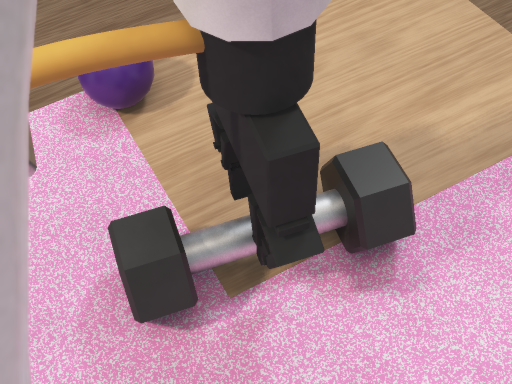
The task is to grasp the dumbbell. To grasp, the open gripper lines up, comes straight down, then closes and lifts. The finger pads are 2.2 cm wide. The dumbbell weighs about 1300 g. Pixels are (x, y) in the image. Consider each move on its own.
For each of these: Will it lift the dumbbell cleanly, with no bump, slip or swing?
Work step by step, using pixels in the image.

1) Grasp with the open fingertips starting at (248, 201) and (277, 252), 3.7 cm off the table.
Way in: clear.
The fingers overlap it by 0.5 cm from their tips.
They meet a corner or a slope.
That's too steep for friction to hold.
Answer: No.

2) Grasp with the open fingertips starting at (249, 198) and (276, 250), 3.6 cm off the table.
Way in: clear.
The fingers overlap it by 0.5 cm from their tips.
They meet a corner or a slope.
That's too steep for friction to hold.
Answer: No.
